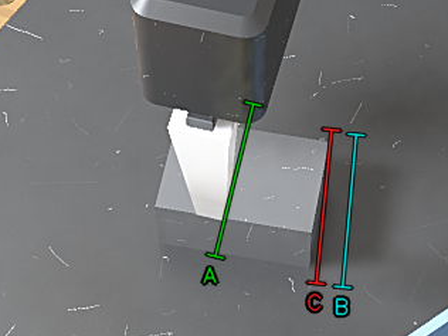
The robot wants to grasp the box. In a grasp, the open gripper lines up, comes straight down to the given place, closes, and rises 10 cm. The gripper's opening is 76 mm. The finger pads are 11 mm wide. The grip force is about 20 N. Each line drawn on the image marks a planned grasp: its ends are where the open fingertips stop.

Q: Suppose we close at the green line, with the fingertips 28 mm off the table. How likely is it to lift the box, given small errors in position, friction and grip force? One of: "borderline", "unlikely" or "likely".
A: likely
